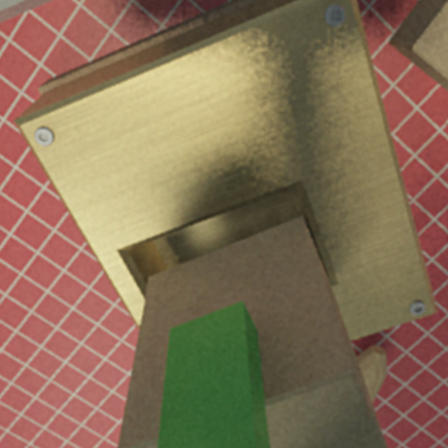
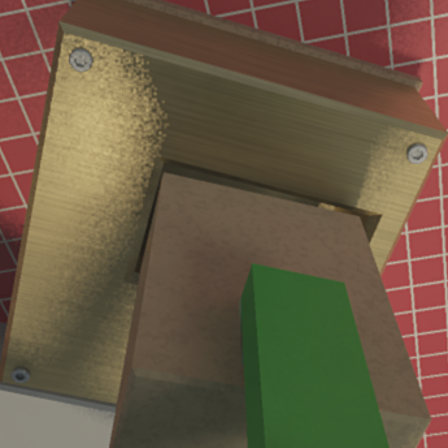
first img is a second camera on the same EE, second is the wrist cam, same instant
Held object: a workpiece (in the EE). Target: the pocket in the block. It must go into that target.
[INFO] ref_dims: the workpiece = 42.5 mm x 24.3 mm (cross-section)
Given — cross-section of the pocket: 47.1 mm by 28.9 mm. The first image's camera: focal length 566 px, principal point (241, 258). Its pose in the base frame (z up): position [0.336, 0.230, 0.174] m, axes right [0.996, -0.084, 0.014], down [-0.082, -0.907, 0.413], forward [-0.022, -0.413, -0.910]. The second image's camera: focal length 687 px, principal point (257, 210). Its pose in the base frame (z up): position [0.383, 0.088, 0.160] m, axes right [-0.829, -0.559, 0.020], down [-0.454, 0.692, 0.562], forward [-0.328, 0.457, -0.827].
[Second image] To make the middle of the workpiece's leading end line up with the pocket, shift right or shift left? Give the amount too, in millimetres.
Right, 0.3 mm
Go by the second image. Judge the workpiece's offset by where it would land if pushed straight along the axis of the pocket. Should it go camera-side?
No.
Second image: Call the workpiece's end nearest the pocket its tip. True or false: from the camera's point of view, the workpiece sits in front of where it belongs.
True
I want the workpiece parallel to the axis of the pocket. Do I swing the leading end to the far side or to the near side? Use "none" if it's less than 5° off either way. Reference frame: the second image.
none
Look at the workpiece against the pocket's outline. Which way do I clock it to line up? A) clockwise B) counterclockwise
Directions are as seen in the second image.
A
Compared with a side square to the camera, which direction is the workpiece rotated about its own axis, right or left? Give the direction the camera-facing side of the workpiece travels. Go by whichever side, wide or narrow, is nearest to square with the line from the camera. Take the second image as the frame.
Right
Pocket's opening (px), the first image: (230, 267)
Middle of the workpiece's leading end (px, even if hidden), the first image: (242, 282)
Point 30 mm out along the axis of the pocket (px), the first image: (234, 335)
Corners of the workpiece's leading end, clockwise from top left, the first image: (152, 276), (300, 218), (329, 288), (190, 340)
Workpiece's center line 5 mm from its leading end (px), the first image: (243, 293)
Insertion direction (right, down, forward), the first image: [-0.05, -0.49, 0.87]
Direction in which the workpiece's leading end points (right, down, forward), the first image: [-0.05, -0.49, 0.87]
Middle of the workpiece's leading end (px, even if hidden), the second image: (248, 241)
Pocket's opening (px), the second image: (250, 248)
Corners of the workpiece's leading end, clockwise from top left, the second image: (166, 174), (354, 217), (321, 300), (145, 265)
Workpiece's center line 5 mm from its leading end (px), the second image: (249, 253)
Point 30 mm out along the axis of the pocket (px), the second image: (256, 335)
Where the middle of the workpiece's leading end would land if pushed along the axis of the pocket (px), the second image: (248, 233)
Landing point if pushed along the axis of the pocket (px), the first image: (241, 276)
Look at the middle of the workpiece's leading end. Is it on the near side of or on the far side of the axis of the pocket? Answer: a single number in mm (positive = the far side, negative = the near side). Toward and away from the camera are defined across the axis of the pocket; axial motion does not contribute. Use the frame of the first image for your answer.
3.0
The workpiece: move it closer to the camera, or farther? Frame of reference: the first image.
Closer
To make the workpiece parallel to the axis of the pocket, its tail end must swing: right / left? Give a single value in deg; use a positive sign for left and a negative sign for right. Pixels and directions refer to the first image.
0
